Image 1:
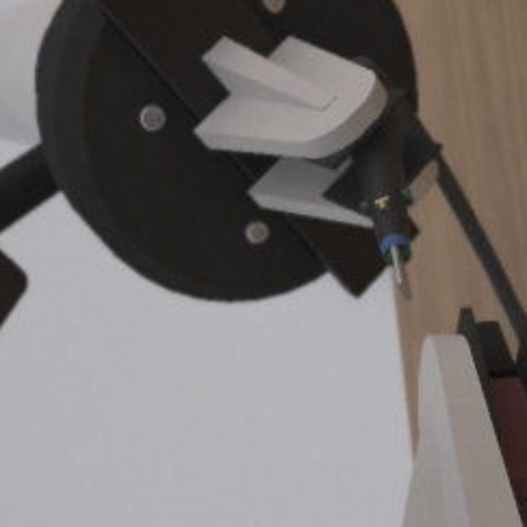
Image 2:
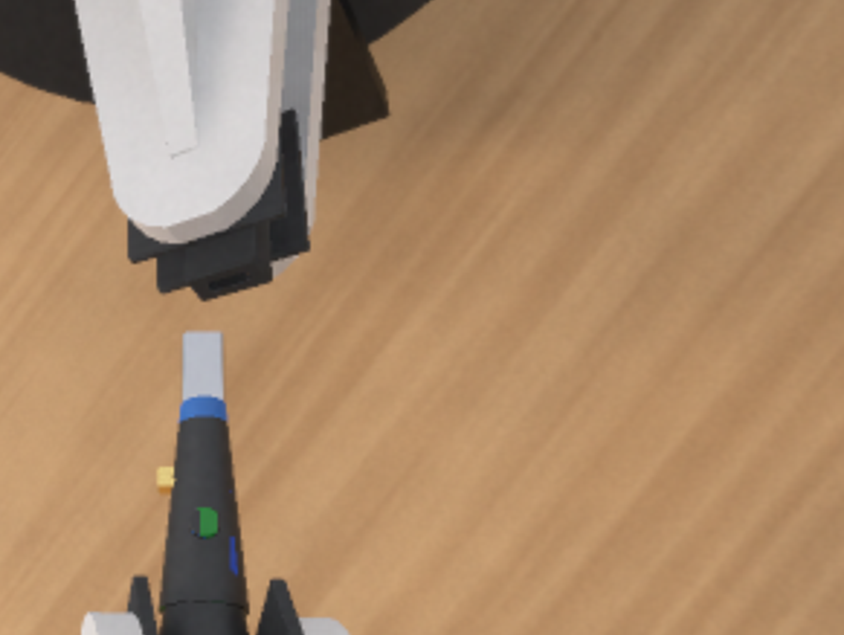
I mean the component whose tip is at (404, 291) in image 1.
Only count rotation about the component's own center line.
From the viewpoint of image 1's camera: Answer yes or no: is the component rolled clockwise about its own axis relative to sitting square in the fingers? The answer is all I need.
yes
